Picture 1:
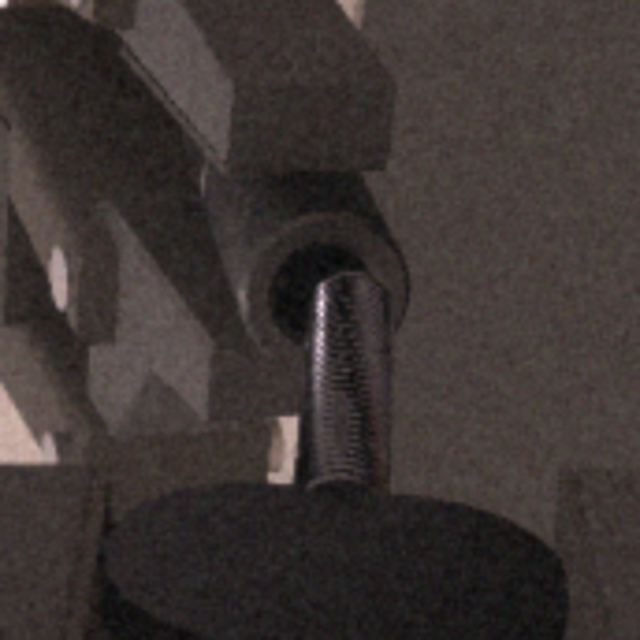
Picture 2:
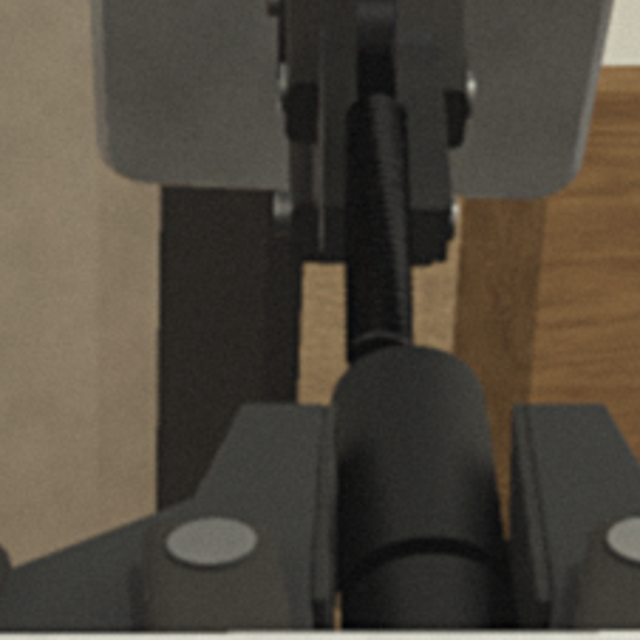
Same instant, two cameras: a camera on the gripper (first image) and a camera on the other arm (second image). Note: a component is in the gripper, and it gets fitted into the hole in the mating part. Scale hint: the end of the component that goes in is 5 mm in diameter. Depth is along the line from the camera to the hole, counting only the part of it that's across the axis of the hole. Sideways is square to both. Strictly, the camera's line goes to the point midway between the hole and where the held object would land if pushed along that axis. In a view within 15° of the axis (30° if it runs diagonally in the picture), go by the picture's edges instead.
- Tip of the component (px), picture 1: (351, 308)
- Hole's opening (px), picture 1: (326, 296)
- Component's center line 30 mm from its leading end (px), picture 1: (337, 561)
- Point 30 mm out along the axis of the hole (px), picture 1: (421, 520)
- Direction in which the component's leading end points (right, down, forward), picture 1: [0.02, -0.47, 0.88]
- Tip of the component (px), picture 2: (379, 359)
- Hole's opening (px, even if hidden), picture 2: (407, 404)
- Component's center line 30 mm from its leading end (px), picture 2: (375, 80)
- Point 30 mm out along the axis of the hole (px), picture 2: (384, 171)
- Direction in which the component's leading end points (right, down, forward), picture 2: [0.03, 0.78, -0.62]
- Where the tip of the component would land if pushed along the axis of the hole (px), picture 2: (384, 410)
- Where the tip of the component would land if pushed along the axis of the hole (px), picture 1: (335, 272)

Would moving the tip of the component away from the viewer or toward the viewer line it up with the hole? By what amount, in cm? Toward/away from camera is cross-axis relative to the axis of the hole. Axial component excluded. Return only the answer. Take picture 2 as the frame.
0.0 cm

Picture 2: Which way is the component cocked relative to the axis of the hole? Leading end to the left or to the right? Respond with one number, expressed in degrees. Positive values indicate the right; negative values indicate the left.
-3

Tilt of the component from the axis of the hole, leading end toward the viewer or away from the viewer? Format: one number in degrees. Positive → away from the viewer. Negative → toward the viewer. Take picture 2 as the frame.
+11

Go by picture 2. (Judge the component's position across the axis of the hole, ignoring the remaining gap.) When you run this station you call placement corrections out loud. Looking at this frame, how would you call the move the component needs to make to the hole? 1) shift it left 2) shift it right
2

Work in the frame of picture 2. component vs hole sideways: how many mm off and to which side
2 mm, left

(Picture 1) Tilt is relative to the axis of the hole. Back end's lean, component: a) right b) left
b

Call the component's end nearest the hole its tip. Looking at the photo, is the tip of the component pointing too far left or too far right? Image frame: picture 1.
It's pointing too far right.

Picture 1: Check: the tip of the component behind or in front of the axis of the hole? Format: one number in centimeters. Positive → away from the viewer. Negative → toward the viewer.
-0.1
